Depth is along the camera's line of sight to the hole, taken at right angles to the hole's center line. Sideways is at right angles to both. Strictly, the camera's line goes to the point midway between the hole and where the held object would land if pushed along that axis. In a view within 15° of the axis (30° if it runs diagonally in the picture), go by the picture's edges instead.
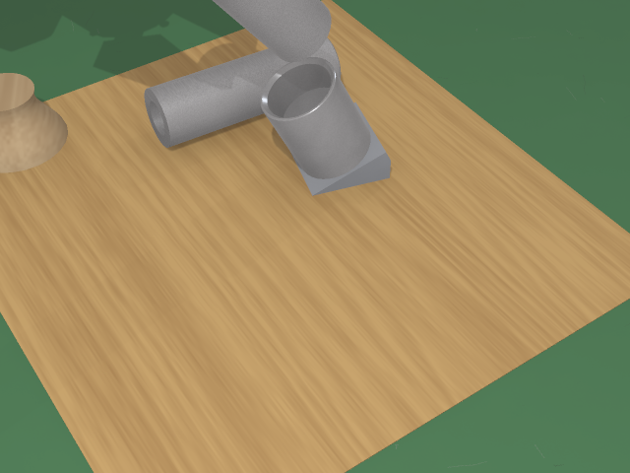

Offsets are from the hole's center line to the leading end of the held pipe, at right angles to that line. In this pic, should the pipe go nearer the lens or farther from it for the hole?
Nearer
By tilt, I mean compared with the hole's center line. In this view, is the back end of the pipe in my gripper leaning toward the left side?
Yes
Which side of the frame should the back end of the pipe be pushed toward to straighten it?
Right
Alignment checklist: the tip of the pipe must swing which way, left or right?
left
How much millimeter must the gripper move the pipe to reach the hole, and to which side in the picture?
16.9 mm to the left
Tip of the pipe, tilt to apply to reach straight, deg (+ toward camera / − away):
7°
